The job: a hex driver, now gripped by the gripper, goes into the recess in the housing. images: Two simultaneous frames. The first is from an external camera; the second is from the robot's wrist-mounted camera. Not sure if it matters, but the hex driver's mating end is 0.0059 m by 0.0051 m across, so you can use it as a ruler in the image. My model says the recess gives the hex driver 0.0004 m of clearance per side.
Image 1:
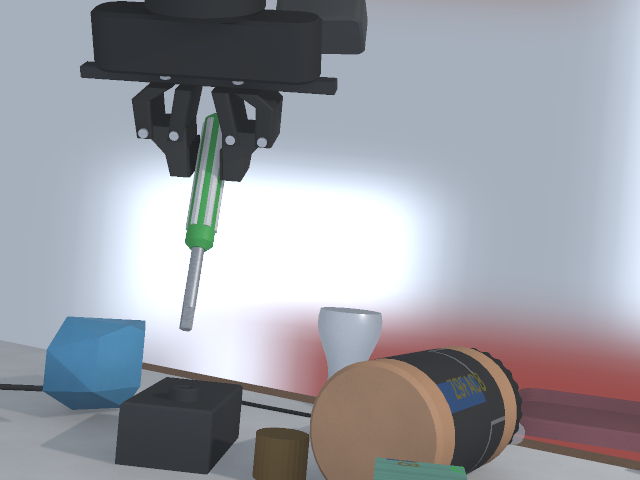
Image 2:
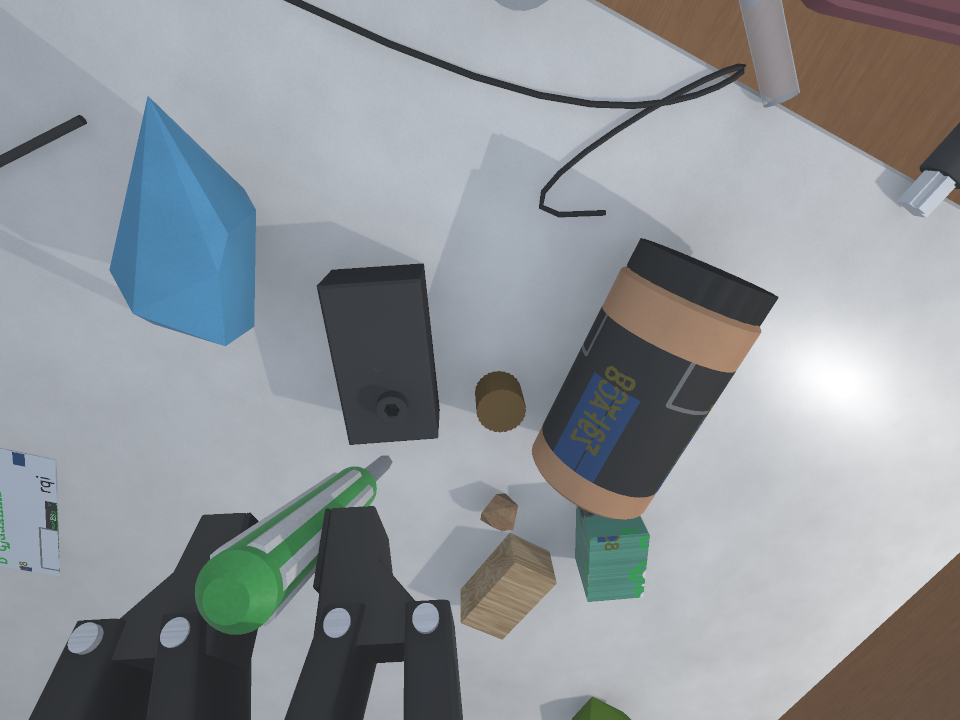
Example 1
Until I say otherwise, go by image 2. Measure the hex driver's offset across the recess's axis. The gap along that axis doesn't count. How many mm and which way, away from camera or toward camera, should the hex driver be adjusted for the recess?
6.7 mm toward the camera.
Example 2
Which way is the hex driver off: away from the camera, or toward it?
away
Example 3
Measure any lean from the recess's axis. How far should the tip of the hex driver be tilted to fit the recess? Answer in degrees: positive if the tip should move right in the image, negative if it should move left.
-10°
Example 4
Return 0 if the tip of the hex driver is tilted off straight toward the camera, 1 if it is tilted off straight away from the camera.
1
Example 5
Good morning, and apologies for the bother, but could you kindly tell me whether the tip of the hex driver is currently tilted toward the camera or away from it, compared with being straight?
Away
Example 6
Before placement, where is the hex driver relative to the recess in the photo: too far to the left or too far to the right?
It's too far to the right.
